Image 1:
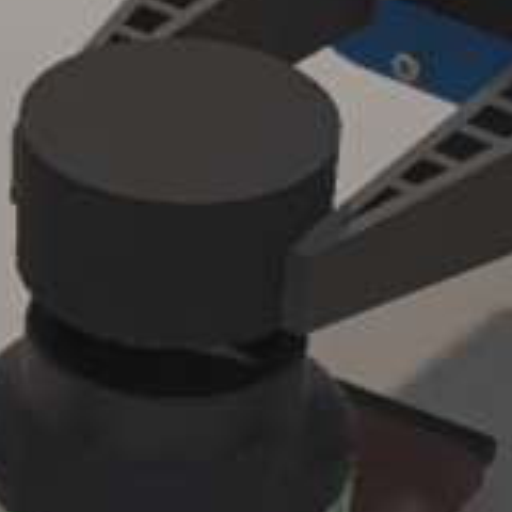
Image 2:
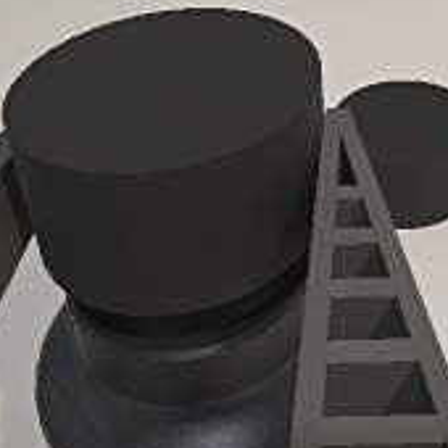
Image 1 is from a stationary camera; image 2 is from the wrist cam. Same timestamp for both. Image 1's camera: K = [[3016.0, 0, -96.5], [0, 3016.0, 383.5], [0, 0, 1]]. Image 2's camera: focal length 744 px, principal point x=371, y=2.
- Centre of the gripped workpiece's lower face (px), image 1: x=171, y=261
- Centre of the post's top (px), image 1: x=167, y=318
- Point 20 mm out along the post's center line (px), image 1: x=175, y=193
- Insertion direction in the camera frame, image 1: [0.00, 0.81, 0.59]
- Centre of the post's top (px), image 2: x=196, y=249
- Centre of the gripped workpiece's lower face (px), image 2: x=189, y=203
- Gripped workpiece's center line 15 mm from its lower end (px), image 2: x=175, y=120
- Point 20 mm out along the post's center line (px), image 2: x=178, y=144
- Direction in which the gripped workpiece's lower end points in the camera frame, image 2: [0.02, 0.90, 0.44]
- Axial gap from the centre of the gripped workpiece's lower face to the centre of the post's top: 9.2 mm
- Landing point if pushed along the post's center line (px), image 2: x=197, y=250
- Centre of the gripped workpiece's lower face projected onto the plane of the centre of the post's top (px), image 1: x=167, y=317
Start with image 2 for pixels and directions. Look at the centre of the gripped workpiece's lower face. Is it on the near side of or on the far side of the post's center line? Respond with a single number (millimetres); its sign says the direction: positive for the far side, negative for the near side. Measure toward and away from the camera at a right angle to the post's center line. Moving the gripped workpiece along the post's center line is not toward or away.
-0.1
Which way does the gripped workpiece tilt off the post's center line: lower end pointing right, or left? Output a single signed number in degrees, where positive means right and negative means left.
0
